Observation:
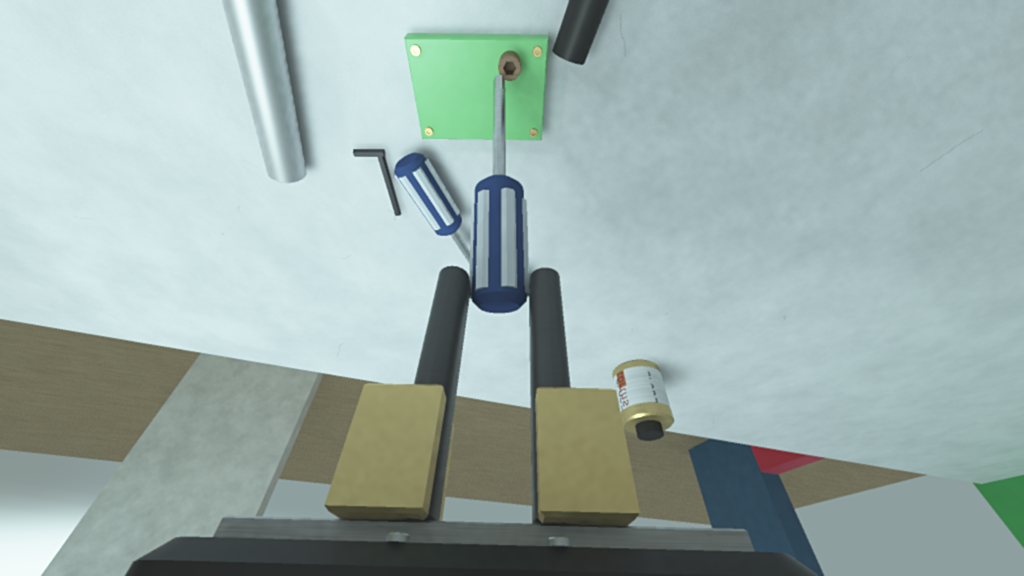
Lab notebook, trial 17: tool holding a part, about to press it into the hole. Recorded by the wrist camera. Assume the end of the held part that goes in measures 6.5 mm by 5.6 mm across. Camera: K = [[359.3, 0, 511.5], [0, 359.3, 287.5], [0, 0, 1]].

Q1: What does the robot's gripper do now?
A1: Tilt the part's rear end 5° left and 22° toward the camera, pivoting on its tip. Shift the part 5 mm right and 6 mm toward the camera. Then slide it straight in.
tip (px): (499, 79)
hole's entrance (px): (509, 68)
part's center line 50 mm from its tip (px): (499, 154)
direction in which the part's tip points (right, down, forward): [-0.01, -0.94, 0.35]
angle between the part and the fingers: 23°
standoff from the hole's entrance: 1 mm
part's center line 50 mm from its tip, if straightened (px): (493, 116)
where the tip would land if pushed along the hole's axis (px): (499, 78)
